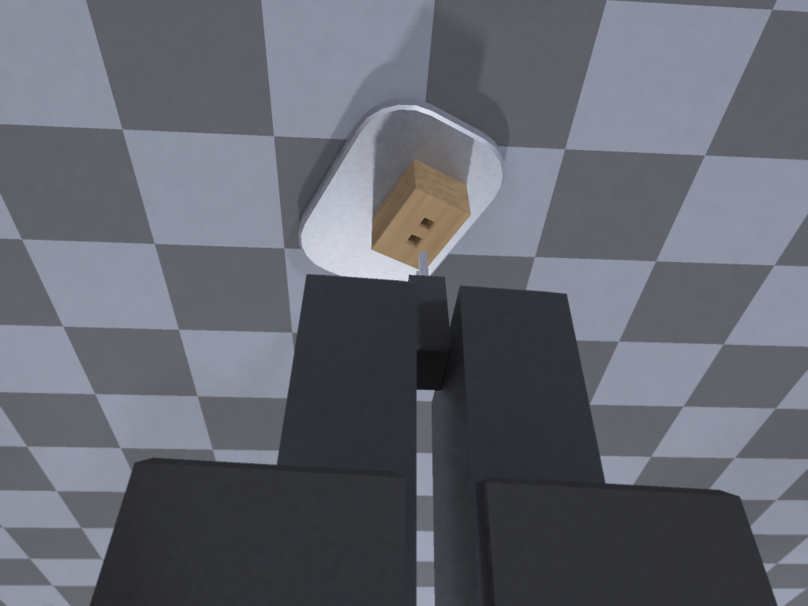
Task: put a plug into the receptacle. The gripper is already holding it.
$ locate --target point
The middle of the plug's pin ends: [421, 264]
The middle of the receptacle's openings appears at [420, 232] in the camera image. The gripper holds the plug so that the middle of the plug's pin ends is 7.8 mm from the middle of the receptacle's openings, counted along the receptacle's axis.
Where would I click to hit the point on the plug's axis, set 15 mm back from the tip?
[426, 349]
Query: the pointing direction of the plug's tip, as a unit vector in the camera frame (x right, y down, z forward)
[-0.02, -0.72, 0.70]
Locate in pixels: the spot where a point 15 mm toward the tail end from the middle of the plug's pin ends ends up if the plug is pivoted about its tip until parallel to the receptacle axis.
[426, 349]
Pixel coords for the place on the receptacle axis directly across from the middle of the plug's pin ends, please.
[422, 269]
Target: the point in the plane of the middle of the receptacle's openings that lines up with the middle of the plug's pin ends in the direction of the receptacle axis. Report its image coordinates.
[419, 227]
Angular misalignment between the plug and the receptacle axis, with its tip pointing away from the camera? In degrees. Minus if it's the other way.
0.0
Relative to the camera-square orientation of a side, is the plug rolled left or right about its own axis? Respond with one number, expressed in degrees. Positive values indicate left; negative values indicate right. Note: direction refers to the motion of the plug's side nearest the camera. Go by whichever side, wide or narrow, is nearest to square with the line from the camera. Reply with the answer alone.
-9.0
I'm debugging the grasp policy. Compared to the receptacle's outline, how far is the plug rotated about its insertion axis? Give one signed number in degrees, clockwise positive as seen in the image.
-25.0°
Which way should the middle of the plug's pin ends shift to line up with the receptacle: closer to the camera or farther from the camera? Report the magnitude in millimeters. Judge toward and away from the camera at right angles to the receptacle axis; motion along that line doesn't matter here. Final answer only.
Farther, 0.9 mm
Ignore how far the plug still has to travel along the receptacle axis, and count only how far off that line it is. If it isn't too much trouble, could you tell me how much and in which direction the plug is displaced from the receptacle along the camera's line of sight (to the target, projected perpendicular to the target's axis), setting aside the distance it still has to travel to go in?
0.9 mm toward the camera
